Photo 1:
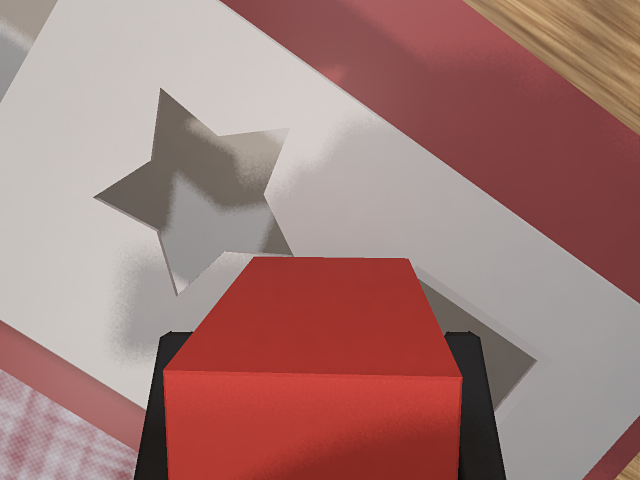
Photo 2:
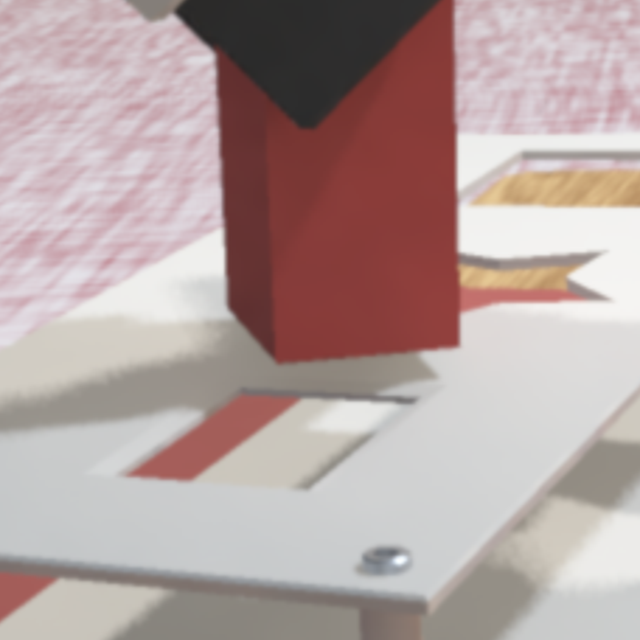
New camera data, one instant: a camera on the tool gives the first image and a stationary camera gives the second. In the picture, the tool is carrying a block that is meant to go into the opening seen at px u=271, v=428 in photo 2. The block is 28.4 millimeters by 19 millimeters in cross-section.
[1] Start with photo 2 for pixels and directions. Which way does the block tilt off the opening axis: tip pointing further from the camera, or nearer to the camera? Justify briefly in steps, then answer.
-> If it were straight, the block would be seen about 75° from end-on
It's seen about 78° from end-on
Its back end leans 78 - 75 = 3° further from the camera, so its tip points nearer to the camera
Answer: nearer

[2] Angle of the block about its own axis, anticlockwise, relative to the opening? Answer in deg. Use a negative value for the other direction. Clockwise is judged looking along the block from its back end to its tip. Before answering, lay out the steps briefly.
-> Across its tip, its midline runs from [250, 336] to [425, 321]
Matched to the opening, that would run from [256, 325] to [422, 332]
So it's rolled about 35° anticlockwise
Answer: 35

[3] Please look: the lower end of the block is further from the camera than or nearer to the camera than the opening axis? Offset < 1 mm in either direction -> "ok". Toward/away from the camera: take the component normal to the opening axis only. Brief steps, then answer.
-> Photo 2: tip at [338, 328], opening at [271, 428]
Photo 1: tip at [330, 306], opening at [448, 361]
Let g be the gap along the axis, d the offset away from photo 2's camera, and s the offset to the right in photo 2
s ≈ 7.4 mm
In photo 2 it looks 10.0 mm out along the axis: 0.95 g + 0.3 d = 10.0
In photo 1 it looks -15.3 mm across the axis (right is positive): -0.79 d + 0.61 s = -15.3
Solving: g = 2.6 mm, d = 25.1 mm
Answer: further

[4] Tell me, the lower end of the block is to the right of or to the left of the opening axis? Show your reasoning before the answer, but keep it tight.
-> Tip at [338, 328], opening at [271, 428]
Gap along the axis ≈ 2.8 mm
Pushed straight in, it lands at [339, 354]
Its miss has a component of 73.1 px to the right
Scale that way ≈ 9.83 px/mm
Offset = 73.1 / 9.83 = 7.4 mm
Answer: right

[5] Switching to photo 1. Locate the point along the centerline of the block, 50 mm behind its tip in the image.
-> [313, 447]

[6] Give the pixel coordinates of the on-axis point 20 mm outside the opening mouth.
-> [472, 412]

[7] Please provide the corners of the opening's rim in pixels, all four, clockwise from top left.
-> [418, 279], [539, 362], [475, 438], [357, 359]

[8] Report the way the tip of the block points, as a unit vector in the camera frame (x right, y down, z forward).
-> [0.05, -0.18, 0.98]

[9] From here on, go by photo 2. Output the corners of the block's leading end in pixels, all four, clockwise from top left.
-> [226, 311], [393, 296], [461, 348], [275, 365]

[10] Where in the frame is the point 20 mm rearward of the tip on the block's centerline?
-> [331, 141]

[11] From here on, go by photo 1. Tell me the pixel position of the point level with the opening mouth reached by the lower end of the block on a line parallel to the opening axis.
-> [330, 302]
